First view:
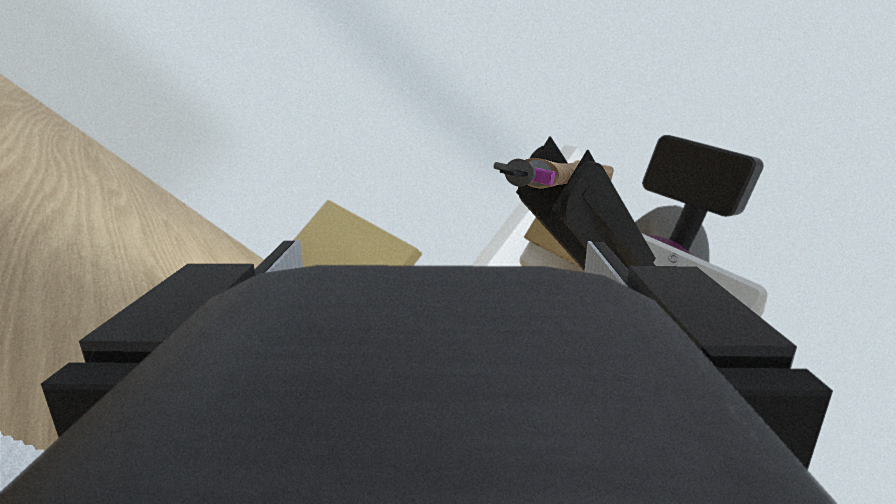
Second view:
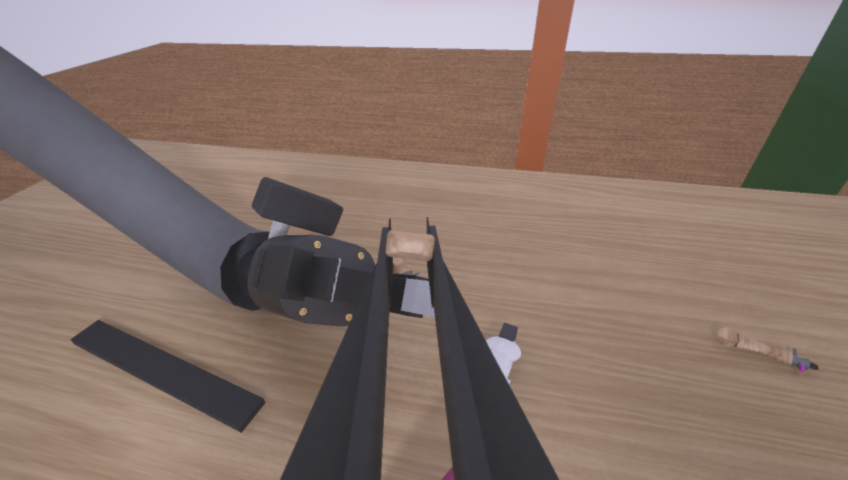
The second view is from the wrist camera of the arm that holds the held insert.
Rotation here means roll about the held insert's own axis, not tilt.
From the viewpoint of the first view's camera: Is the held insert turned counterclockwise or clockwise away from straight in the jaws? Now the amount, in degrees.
Counterclockwise, 9°
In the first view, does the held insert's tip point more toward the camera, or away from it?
Toward
